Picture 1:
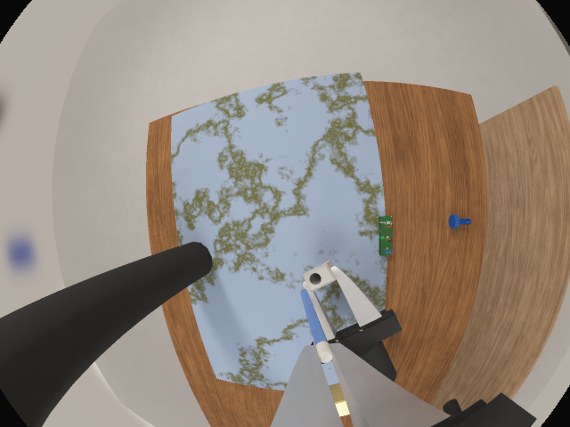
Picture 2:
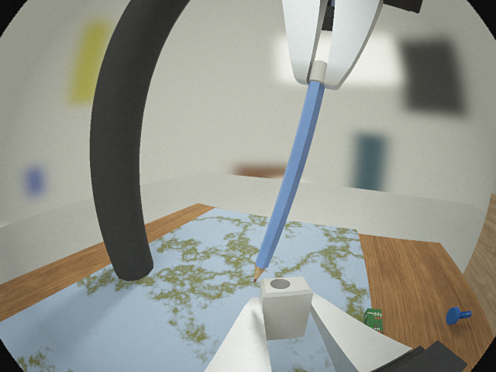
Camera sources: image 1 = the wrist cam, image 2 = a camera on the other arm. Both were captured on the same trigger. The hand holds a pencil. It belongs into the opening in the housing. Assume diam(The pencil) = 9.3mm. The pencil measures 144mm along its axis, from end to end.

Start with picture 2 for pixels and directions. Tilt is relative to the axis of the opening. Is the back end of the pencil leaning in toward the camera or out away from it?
toward
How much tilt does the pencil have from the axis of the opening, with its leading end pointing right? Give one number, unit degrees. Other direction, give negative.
-16
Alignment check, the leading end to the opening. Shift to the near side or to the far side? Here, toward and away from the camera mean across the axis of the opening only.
far side
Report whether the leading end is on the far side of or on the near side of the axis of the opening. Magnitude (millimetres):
near side, 4.6 mm
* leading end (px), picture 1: (302, 287)
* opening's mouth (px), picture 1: (315, 279)
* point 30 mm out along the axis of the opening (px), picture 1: (310, 283)
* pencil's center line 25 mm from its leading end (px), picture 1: (304, 294)
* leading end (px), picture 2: (254, 282)
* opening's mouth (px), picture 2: (280, 283)
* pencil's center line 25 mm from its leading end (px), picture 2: (265, 255)
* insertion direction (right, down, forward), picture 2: [0.00, 1.00, 0.02]
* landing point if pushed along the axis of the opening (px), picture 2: (254, 286)
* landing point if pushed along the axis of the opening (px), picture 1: (303, 286)
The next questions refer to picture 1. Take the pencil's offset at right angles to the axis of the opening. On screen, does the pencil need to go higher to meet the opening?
Yes
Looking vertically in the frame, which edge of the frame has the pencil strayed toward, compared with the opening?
The bottom edge
